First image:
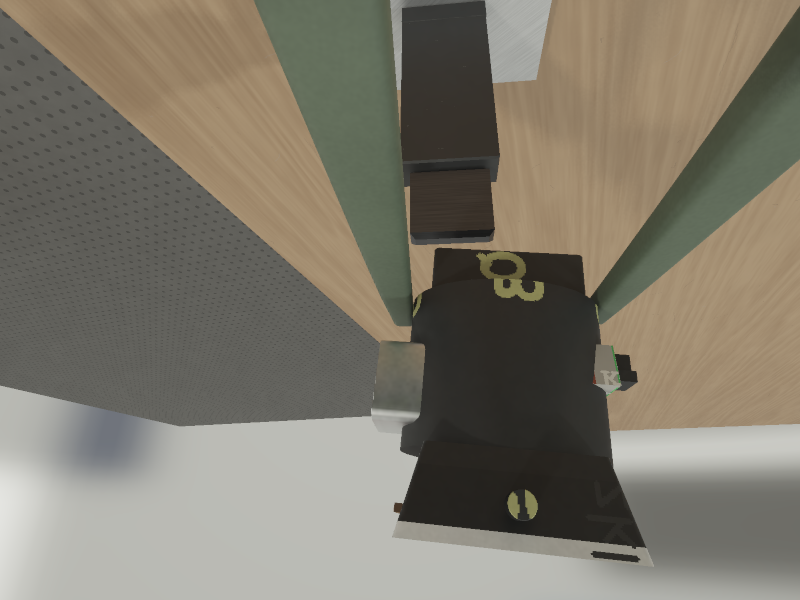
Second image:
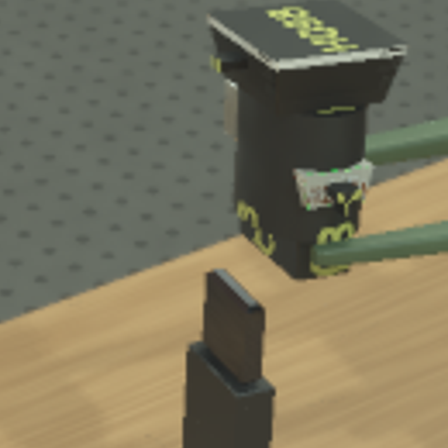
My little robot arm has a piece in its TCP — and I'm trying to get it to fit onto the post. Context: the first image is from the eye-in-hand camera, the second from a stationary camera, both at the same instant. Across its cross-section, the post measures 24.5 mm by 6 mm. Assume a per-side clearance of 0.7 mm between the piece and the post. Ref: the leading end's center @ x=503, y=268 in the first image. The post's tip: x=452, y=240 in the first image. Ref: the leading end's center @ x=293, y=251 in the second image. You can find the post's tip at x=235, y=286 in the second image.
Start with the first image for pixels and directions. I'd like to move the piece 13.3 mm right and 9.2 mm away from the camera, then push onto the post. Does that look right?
Not yet. That move goes the wrong way. Swing the piece's back end 5° right, pivoting on its leading end. Roll it 2° counterclockwise, as seen from its back end. Move the piece 13.3 mm left and 9.2 mm away from the camera. Then guide it straight on.
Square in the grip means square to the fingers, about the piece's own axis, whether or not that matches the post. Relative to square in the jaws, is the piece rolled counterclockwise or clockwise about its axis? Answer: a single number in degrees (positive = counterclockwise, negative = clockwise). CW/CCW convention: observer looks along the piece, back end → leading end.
0
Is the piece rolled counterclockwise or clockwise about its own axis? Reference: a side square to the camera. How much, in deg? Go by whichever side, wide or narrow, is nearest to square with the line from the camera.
Clockwise, 8°
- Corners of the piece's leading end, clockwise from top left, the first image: x=434, y=246, x=583, y=254, x=564, y=287, x=434, y=279
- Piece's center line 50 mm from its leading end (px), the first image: x=503, y=474
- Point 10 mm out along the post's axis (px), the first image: x=453, y=270
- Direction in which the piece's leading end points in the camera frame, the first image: [0.10, -0.89, 0.44]
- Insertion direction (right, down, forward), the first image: [0.01, -0.91, 0.42]
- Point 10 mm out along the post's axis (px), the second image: x=237, y=254
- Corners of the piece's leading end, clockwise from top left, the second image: x=237, y=231, x=292, y=223, x=351, y=272, x=295, y=282
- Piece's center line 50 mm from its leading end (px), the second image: x=303, y=77
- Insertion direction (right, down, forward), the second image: [-0.06, 0.88, 0.46]
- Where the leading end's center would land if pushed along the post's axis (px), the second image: x=289, y=300
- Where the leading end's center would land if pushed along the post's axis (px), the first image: x=498, y=218
